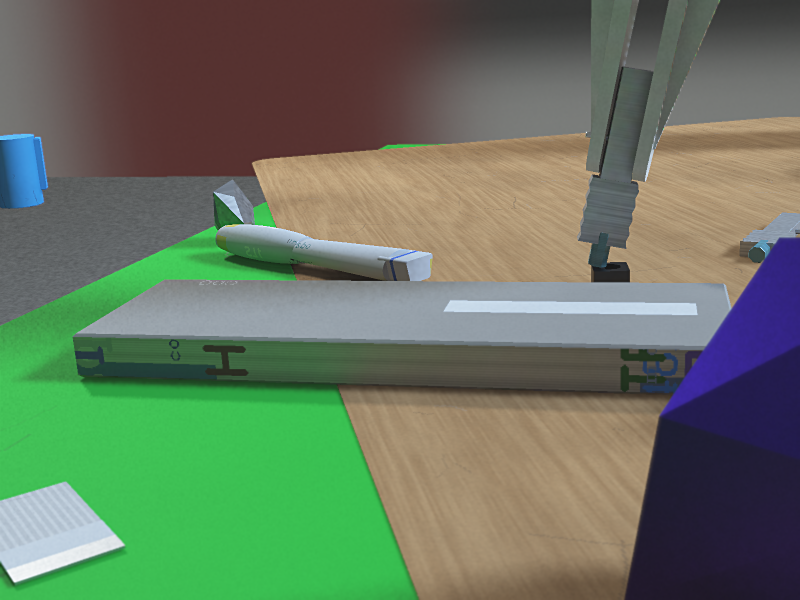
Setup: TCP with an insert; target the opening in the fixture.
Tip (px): (596, 264)
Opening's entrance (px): (610, 266)
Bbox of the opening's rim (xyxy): [599, 264, 620, 269]
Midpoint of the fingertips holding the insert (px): (616, 175)
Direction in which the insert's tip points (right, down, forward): [-0.15, 0.94, 0.30]
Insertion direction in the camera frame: [0.06, 0.96, 0.27]
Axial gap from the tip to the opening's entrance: 1 mm
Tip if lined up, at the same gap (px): (610, 264)
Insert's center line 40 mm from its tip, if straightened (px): (596, 102)
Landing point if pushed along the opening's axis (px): (596, 267)
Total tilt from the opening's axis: 12°
